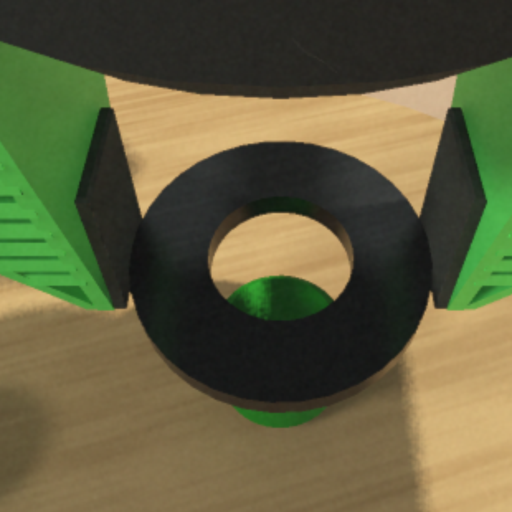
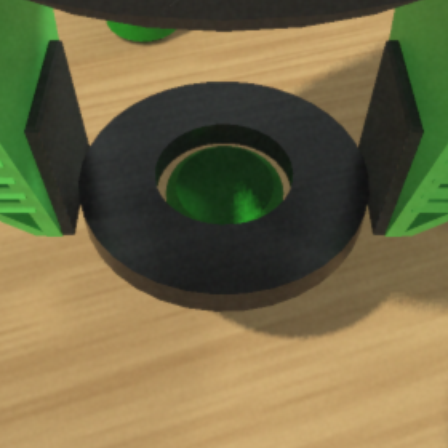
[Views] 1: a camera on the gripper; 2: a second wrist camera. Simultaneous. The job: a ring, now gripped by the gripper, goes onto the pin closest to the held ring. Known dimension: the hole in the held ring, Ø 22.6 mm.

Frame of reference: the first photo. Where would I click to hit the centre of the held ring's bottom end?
(280, 269)
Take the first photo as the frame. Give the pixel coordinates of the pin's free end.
(279, 323)
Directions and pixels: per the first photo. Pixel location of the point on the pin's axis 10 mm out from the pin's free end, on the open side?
(279, 289)
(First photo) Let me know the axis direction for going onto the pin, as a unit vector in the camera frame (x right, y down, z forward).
[0.00, 0.63, 0.78]
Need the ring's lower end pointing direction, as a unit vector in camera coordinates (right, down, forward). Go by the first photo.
[0.00, 0.55, 0.83]
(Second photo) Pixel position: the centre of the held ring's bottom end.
(223, 189)
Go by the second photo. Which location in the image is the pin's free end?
(224, 183)
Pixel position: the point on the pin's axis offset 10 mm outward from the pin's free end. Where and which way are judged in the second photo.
(224, 148)
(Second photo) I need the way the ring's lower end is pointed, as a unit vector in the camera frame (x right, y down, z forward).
[0.00, 0.70, 0.71]
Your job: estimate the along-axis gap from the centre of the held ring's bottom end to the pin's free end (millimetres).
6.5 mm
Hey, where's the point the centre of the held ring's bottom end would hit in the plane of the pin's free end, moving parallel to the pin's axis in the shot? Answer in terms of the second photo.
(223, 211)
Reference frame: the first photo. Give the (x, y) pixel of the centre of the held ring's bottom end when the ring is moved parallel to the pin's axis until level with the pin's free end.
(280, 292)
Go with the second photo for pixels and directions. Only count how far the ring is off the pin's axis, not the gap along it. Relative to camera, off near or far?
Near
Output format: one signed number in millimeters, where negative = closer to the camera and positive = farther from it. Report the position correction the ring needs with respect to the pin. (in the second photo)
6.1
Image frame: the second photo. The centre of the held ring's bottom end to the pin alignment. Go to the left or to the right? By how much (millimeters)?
right, 0.1 mm
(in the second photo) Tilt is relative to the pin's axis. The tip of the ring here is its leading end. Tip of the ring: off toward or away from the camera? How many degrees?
Toward, 5.6°
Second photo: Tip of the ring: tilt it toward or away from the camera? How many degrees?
Away, 5.6°
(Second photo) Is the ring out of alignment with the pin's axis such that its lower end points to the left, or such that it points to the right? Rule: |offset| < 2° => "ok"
ok
